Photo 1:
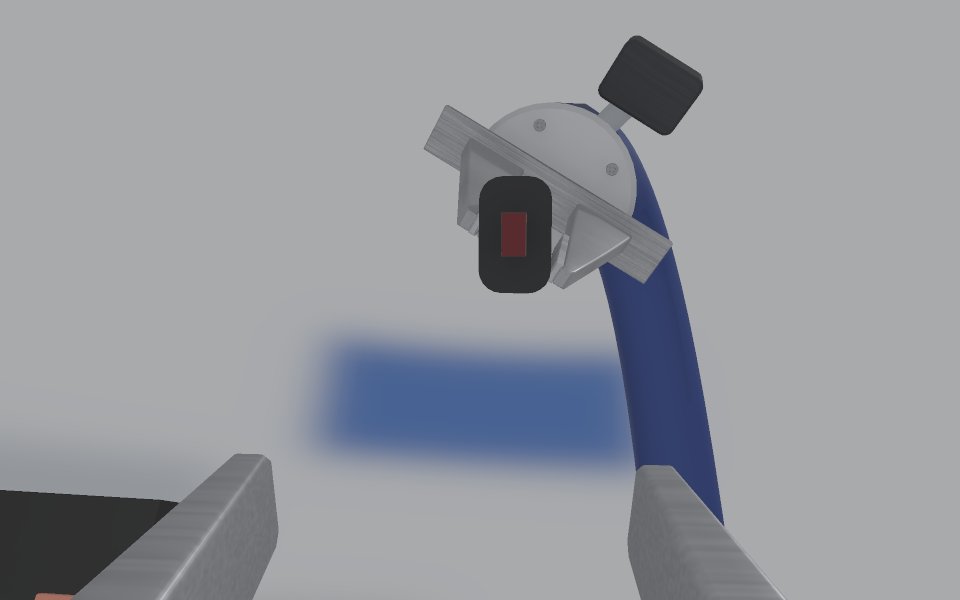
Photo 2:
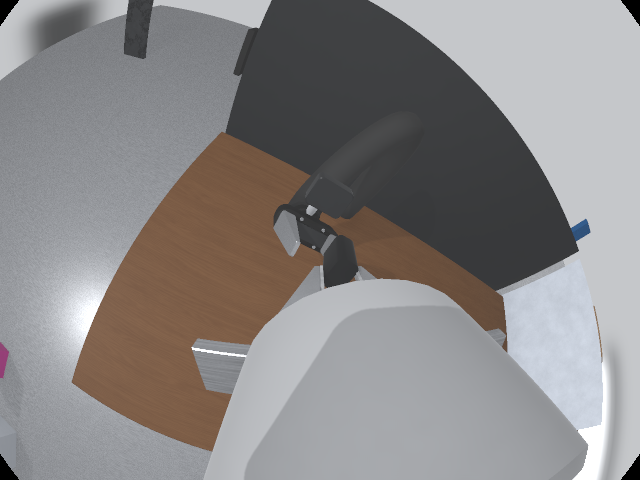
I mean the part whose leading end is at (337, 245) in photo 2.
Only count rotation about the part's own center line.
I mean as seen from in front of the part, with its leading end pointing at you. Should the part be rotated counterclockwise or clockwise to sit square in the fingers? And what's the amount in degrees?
31 degrees clockwise
